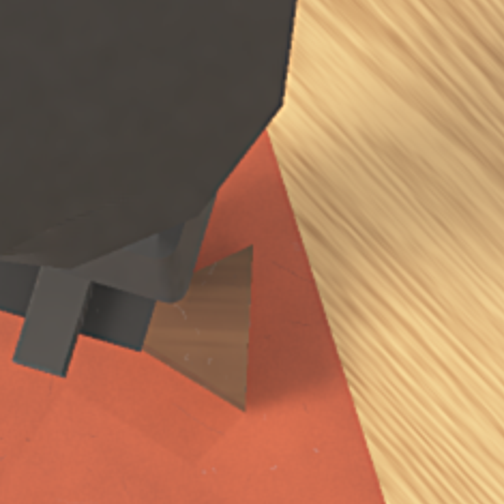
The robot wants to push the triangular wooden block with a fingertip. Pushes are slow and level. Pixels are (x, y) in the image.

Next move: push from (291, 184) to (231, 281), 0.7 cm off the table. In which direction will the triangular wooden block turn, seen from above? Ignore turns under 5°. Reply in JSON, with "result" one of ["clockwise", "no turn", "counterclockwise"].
{"result": "no turn"}
